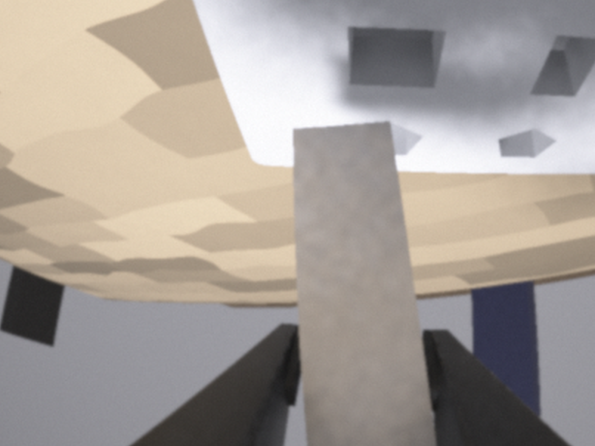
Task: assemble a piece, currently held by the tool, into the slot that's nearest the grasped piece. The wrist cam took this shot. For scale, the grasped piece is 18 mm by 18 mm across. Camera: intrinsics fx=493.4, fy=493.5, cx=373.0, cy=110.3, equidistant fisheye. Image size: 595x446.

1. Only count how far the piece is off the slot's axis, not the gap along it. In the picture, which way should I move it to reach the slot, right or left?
right
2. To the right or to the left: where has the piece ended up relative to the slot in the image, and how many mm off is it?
To the left, 9.6 mm
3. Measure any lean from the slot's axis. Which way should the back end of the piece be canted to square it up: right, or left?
It should be canted left.
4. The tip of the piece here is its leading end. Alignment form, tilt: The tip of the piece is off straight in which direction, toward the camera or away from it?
The tip is off straight by 3° away from the camera.
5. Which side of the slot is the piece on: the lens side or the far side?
the far side
